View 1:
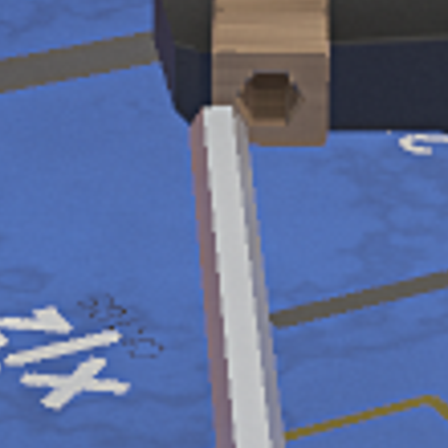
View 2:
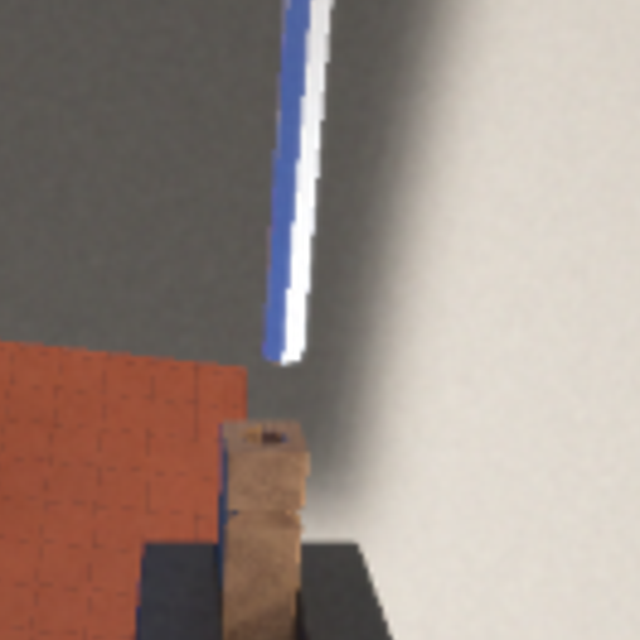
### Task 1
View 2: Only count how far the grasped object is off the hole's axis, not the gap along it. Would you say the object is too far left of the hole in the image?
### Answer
No
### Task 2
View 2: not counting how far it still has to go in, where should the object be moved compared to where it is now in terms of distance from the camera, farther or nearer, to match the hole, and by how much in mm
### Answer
nearer, 3 mm
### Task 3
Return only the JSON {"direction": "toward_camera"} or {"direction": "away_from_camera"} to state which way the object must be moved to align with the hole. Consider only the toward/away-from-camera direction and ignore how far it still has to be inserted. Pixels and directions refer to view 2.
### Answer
{"direction": "toward_camera"}
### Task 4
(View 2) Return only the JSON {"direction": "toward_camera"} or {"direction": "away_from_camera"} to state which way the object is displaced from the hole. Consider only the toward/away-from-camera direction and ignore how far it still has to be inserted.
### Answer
{"direction": "away_from_camera"}
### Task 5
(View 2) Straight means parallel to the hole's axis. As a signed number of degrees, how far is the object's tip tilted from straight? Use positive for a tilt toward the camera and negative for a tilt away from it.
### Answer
-4.1°
